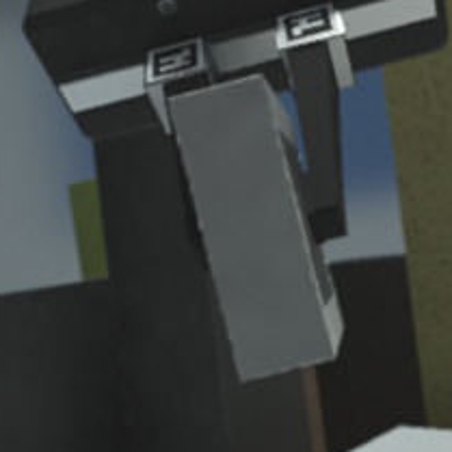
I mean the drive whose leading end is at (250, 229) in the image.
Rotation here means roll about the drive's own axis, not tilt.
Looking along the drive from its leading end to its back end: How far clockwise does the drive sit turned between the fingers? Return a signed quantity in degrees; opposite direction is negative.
0
